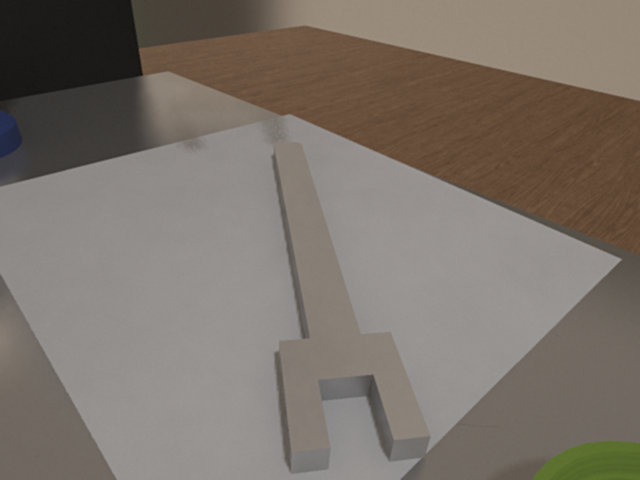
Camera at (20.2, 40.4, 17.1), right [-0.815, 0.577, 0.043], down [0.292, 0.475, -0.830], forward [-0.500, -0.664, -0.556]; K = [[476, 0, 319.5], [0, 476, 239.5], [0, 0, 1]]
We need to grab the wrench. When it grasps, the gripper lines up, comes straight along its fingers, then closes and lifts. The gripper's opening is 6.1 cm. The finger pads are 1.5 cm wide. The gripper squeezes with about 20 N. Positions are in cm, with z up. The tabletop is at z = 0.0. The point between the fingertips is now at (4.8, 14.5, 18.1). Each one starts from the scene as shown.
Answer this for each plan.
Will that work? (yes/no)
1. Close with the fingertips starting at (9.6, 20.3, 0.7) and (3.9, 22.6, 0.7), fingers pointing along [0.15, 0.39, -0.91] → yes
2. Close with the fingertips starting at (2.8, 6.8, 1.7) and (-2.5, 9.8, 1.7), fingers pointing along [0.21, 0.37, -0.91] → no
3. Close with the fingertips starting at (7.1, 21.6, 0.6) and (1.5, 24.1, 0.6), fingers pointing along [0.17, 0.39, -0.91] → no
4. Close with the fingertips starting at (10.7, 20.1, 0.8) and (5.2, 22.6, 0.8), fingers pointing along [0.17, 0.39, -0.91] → yes
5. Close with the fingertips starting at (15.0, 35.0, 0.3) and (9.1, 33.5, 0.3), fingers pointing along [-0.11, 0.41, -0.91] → no
